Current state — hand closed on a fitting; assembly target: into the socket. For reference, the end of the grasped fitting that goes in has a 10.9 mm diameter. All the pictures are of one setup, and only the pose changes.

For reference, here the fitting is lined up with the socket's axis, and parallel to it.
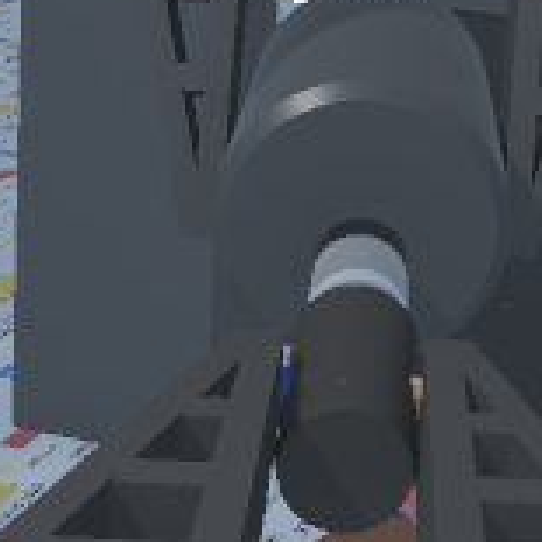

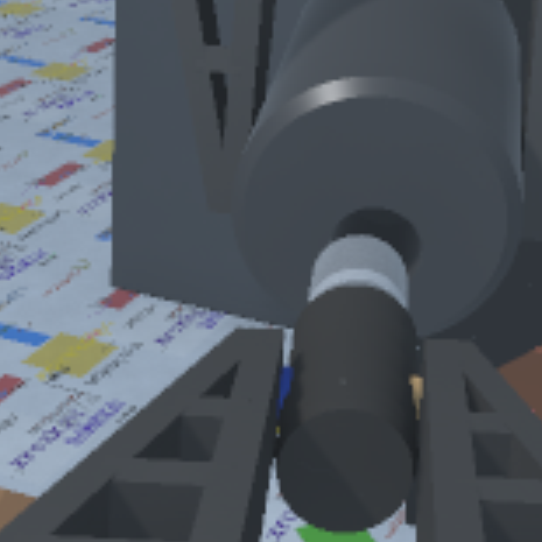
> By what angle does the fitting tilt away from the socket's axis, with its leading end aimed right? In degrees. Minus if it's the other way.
-2.7
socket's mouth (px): x=375, y=250
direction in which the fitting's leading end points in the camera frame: [-0.05, -0.21, 0.98]
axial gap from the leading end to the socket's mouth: 7.8 mm

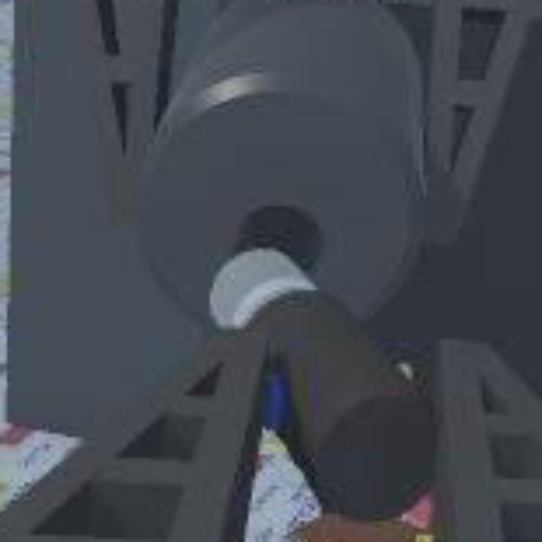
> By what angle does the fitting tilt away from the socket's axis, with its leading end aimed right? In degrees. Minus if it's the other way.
-18.9
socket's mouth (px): x=278, y=249
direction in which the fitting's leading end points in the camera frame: [-0.39, -0.16, 0.91]
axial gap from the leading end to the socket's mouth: 10.8 mm

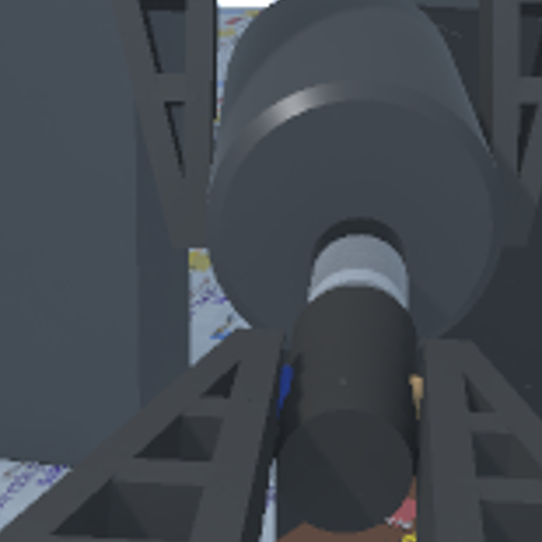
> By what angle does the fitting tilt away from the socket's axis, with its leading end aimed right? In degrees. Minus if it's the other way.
4.2
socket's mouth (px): x=358, y=263
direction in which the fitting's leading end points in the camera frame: [-0.05, -0.21, 0.98]
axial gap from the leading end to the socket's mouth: 2.3 mm

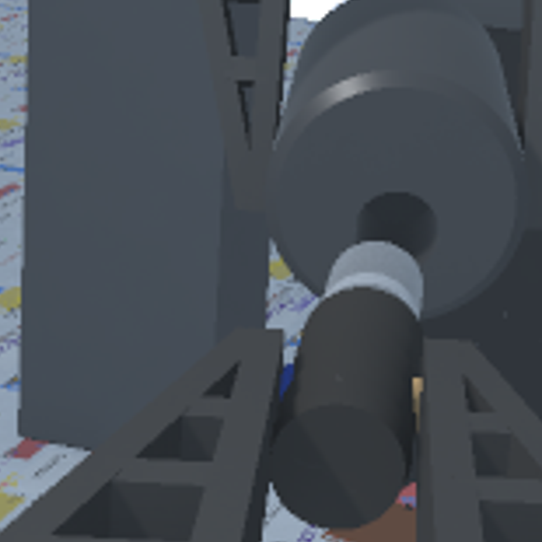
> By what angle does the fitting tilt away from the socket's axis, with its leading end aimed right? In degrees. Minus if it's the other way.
3.5
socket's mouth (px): x=396, y=232
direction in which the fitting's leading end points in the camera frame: [0.01, -0.18, 0.98]
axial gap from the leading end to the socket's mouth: 26.0 mm

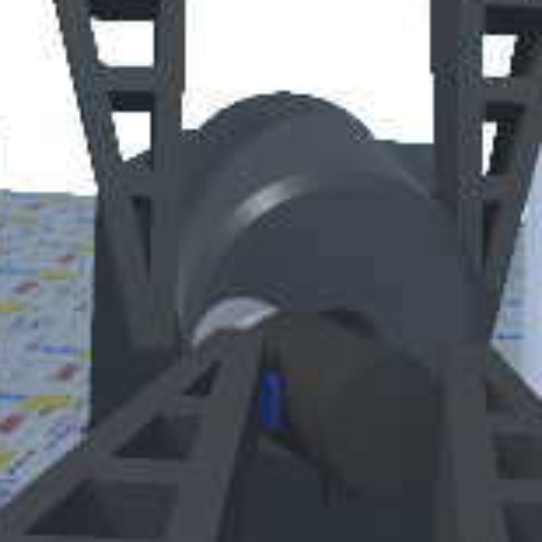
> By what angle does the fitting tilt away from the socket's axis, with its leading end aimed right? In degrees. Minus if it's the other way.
-14.5
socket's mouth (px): x=337, y=355
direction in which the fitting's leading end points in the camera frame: [-0.45, 0.04, 0.89]
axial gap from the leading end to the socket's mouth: 1.2 mm

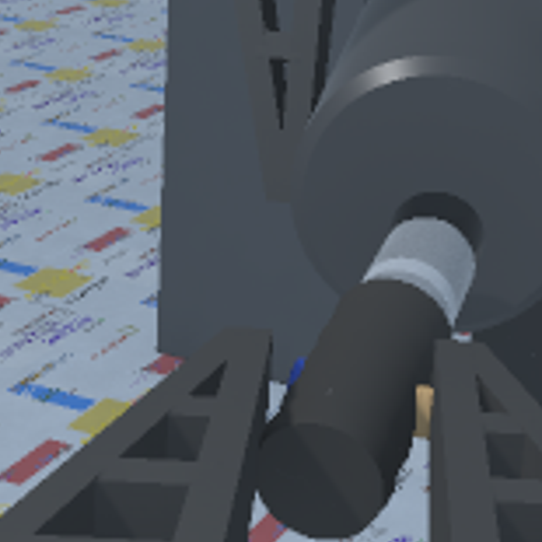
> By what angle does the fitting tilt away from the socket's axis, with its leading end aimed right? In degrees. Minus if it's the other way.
7.8
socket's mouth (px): x=436, y=236
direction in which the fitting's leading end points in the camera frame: [0.19, -0.29, 0.94]
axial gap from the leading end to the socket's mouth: 4.5 mm

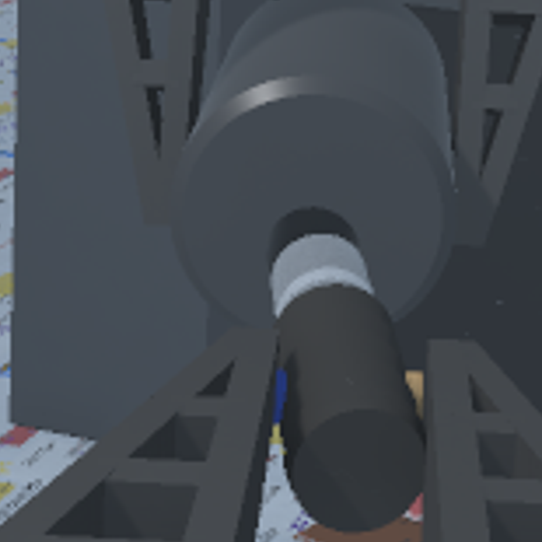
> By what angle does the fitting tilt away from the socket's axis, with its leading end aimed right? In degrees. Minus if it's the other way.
-7.9
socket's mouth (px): x=312, y=251
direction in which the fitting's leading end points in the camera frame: [-0.19, -0.22, 0.96]
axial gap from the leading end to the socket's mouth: 11.2 mm
